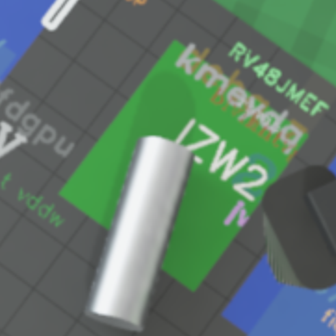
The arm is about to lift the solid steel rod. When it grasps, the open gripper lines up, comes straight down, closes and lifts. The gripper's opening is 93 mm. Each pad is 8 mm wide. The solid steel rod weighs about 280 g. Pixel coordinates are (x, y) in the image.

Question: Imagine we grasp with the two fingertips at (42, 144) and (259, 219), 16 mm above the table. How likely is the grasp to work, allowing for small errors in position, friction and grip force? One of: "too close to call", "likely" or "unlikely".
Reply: too close to call
